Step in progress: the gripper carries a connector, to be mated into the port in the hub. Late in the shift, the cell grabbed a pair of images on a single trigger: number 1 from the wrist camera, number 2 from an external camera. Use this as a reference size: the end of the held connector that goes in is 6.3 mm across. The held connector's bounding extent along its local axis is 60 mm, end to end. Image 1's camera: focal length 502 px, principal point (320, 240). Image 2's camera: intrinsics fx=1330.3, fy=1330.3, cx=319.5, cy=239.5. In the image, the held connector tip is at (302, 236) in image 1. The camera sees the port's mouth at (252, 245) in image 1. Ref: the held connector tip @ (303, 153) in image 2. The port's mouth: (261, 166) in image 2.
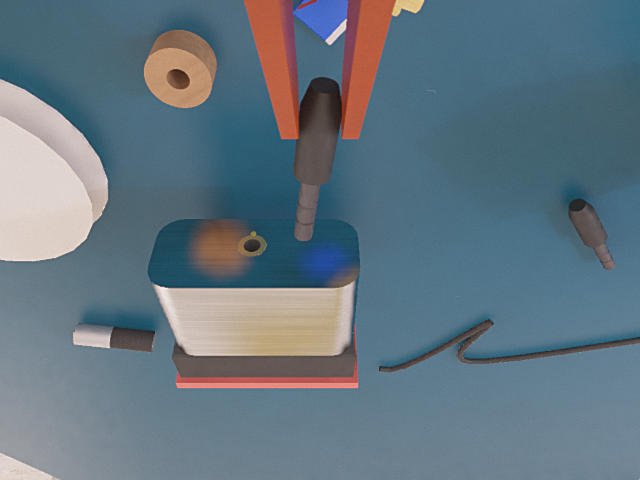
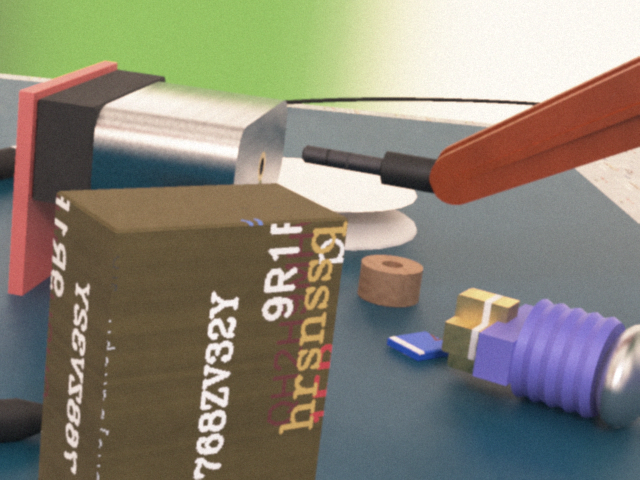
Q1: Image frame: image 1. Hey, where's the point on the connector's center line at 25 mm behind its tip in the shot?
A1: (310, 184)

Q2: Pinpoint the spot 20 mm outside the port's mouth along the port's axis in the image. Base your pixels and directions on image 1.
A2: (246, 210)

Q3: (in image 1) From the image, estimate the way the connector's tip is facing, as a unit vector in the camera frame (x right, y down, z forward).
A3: [-0.12, 0.65, 0.75]

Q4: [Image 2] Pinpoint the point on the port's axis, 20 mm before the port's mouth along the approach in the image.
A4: (313, 174)

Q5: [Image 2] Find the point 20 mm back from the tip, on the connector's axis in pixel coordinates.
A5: (357, 162)

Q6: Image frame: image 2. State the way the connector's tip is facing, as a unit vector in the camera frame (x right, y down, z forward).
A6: [-0.95, -0.18, 0.27]

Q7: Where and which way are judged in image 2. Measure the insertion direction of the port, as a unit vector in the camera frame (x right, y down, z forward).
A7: [-0.98, -0.16, 0.15]

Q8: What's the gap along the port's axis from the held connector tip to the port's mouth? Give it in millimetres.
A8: 19.1 mm

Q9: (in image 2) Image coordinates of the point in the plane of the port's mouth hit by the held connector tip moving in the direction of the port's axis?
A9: (251, 145)

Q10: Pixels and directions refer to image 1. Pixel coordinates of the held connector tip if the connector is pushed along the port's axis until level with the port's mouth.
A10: (304, 269)

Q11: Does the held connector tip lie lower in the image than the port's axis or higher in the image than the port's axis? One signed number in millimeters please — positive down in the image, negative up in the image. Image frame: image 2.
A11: -7.0

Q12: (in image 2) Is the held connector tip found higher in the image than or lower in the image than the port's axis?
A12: higher

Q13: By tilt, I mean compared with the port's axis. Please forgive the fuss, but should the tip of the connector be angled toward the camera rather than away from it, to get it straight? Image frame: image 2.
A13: Yes

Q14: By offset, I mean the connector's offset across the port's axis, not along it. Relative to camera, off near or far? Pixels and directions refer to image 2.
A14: Near

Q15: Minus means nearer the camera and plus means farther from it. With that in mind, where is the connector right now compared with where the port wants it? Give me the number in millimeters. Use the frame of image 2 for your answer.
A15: -23.0 mm

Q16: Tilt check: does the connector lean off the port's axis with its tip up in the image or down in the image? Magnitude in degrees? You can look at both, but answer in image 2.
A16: up, 1.1°
